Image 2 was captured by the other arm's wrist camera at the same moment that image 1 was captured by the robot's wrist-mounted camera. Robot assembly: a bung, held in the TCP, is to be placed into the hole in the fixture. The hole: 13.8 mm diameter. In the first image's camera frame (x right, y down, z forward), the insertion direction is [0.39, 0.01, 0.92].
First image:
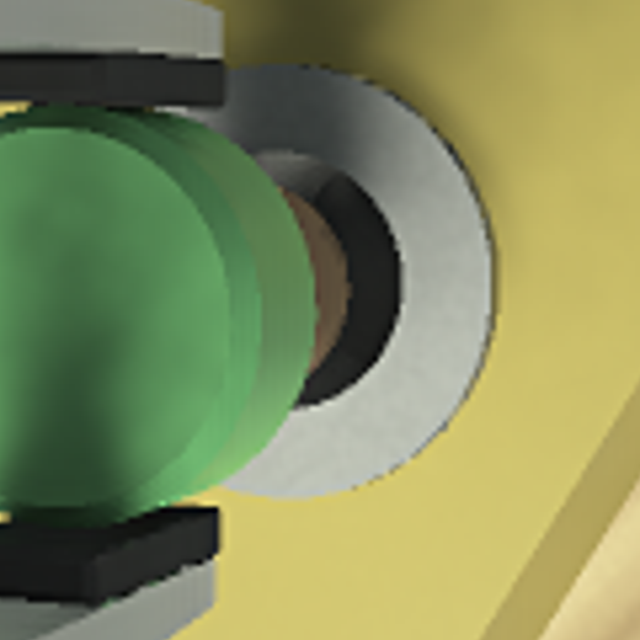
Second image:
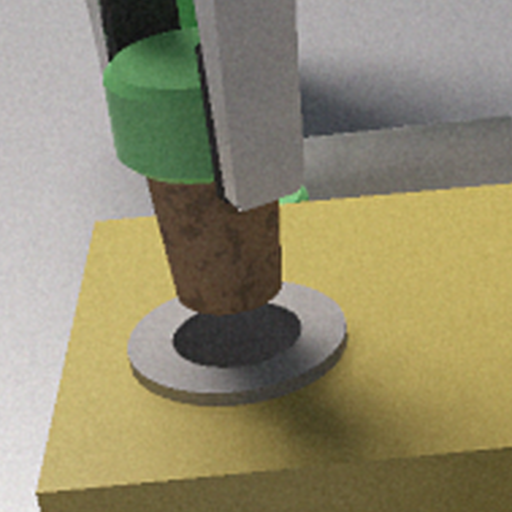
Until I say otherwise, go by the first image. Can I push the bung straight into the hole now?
Yes. It's lined up and straight, so push it straight in.
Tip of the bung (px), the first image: (245, 287)
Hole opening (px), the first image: (277, 280)
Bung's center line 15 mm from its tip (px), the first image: (141, 303)
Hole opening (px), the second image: (237, 333)
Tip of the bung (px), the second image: (229, 288)
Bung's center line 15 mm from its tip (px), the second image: (210, 157)
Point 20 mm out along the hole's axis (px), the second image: (211, 161)
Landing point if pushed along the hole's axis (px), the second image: (236, 333)
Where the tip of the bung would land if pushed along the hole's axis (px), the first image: (278, 282)
